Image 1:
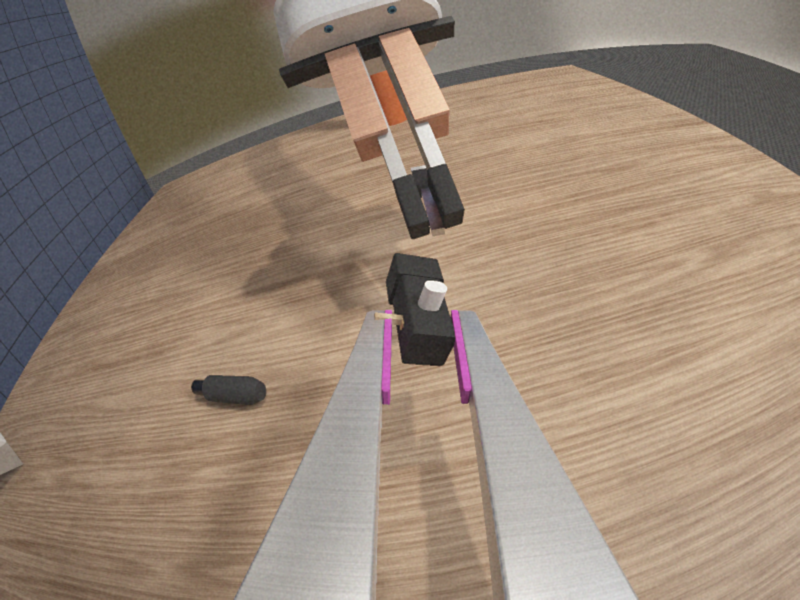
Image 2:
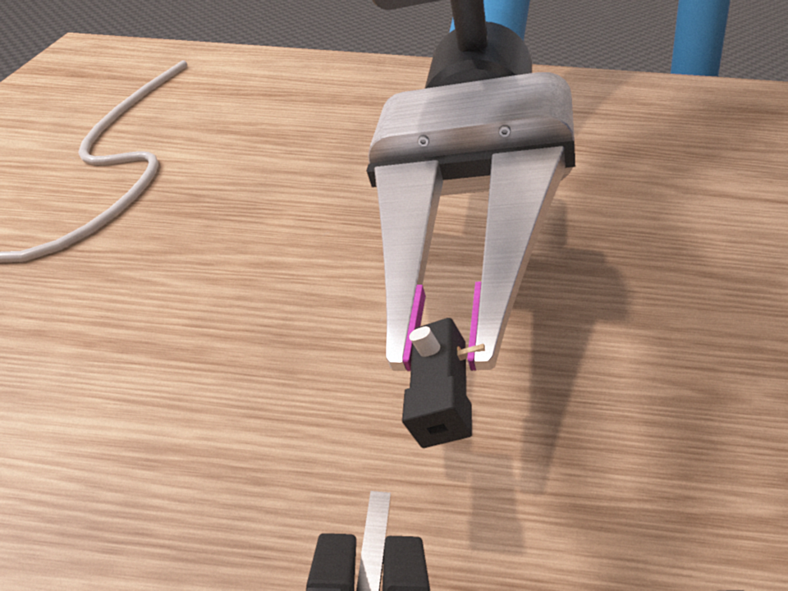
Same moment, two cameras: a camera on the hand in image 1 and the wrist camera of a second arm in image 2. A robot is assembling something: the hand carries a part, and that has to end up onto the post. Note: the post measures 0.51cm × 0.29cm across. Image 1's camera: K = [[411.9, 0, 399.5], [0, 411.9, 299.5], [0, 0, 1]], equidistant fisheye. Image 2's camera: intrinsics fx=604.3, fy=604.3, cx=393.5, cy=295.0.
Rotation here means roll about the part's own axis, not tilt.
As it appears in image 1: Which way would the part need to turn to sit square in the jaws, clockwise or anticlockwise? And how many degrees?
15° anticlockwise
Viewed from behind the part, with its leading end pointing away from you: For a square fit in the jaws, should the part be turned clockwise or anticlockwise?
anticlockwise
